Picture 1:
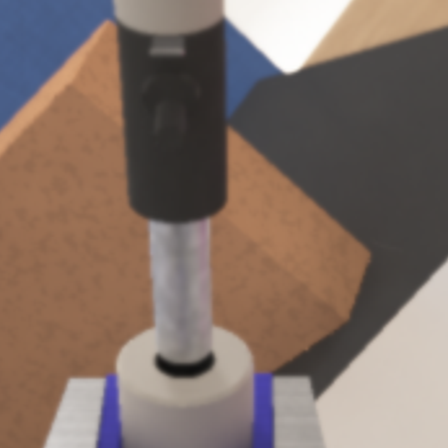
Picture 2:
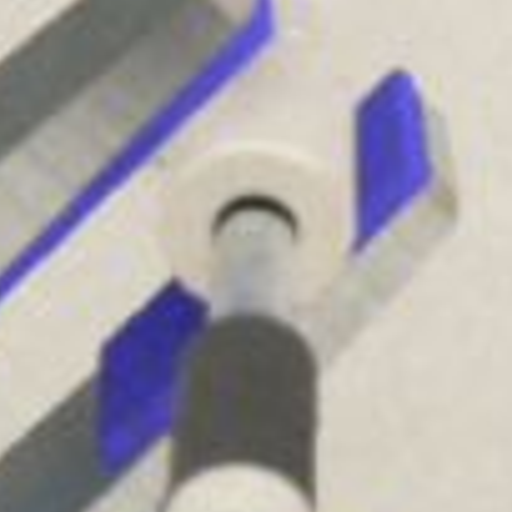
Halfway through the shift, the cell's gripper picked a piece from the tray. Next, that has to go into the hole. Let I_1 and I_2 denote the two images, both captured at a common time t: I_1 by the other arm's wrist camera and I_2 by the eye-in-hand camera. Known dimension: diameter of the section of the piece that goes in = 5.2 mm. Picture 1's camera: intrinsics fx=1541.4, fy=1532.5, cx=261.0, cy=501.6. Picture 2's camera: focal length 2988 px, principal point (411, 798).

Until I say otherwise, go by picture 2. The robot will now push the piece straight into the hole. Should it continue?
Yes. It's lined up and straight, so guide it straight in.
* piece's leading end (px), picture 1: (184, 347)
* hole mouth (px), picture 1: (184, 360)
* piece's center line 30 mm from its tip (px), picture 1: (171, 47)
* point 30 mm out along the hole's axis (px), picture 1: (172, 64)
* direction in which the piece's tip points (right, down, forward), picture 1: [0.00, 0.73, 0.68]
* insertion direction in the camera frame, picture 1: [0.00, 0.73, 0.68]
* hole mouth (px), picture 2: (255, 233)
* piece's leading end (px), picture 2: (255, 244)
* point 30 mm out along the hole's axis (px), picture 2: (241, 485)
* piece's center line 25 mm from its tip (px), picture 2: (243, 452)
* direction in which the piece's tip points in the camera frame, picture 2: [-0.01, -0.63, 0.77]
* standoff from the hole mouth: 1.5 mm
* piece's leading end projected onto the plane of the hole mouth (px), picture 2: (255, 233)
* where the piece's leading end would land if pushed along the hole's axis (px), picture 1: (184, 360)
